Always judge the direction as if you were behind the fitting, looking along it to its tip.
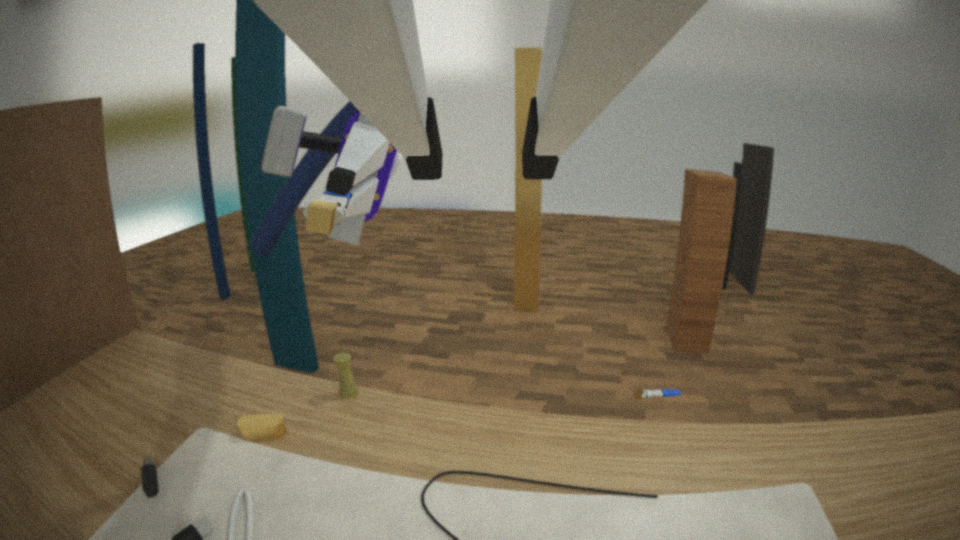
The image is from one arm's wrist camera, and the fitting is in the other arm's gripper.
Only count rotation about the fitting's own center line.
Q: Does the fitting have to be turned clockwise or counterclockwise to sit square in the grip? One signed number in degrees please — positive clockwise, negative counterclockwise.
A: -5
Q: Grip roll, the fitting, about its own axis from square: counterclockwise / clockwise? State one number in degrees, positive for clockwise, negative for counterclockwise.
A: 5
